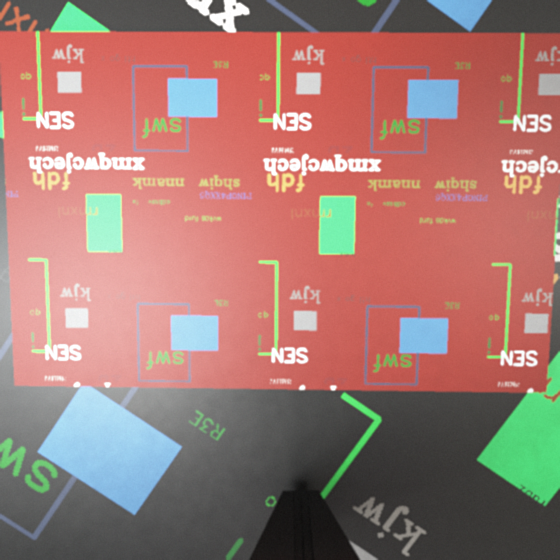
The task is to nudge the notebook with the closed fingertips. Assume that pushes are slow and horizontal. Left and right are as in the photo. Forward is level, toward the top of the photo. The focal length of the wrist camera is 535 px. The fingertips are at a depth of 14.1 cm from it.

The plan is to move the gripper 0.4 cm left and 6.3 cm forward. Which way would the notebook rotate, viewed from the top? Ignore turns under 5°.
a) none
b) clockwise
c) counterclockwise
a
